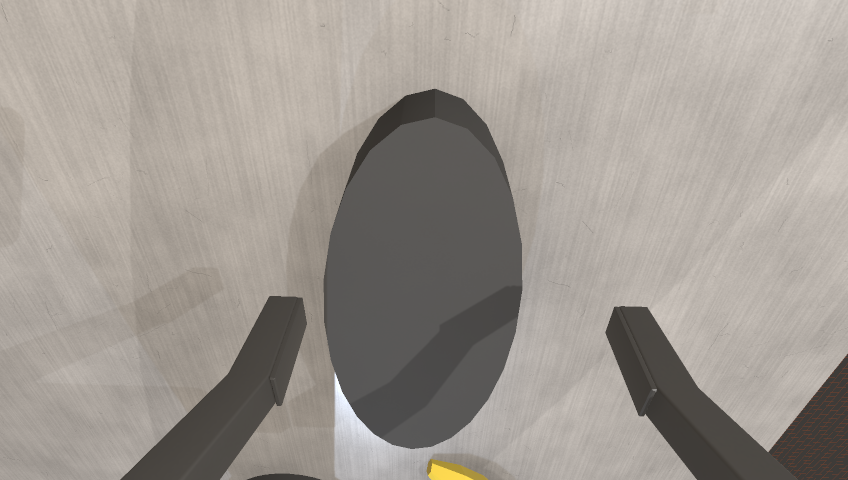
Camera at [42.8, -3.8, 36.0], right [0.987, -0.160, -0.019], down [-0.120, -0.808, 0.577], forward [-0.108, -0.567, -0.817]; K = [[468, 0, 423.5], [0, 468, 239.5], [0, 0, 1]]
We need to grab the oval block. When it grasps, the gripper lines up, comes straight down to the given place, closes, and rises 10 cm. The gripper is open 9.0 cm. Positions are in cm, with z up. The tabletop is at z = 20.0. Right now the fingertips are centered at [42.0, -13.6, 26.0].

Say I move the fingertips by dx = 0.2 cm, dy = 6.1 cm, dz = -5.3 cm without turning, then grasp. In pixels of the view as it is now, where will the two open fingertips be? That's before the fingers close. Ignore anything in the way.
[290, 52] and [575, 60]

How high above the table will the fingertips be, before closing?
0.7 cm

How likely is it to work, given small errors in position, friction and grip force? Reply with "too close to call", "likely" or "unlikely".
unlikely

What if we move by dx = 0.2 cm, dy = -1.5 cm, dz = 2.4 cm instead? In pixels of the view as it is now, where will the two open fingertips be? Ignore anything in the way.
[307, 411] and [640, 421]

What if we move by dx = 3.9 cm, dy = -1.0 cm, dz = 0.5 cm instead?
[440, 333] and [749, 342]

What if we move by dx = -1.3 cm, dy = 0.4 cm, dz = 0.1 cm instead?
[257, 307] and [564, 316]

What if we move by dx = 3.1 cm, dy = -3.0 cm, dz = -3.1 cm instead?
[426, 302] and [663, 309]

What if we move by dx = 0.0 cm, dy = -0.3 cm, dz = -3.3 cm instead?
[328, 251] and [580, 258]

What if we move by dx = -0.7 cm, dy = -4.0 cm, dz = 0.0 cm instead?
[320, 396] and [580, 404]
